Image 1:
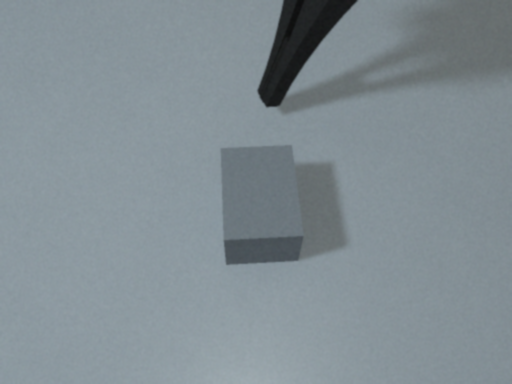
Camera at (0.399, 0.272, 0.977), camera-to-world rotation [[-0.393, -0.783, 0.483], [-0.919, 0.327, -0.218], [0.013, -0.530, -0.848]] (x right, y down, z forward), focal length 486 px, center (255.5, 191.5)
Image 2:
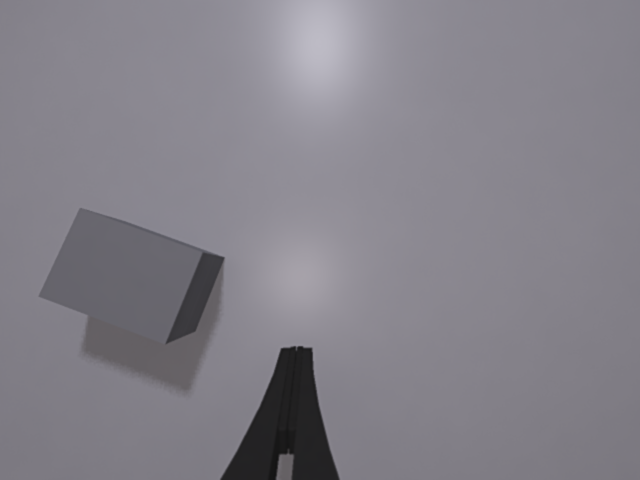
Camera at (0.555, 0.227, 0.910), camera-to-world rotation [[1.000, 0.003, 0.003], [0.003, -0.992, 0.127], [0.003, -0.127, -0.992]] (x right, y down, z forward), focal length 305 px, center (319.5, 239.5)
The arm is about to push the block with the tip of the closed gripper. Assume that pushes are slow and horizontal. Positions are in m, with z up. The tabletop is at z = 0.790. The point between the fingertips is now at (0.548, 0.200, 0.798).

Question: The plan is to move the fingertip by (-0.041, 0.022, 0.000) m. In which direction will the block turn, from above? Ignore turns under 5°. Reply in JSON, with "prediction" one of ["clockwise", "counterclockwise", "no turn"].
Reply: {"prediction": "no turn"}

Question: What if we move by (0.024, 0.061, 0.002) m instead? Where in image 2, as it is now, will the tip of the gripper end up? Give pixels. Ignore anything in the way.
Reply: (362, 186)
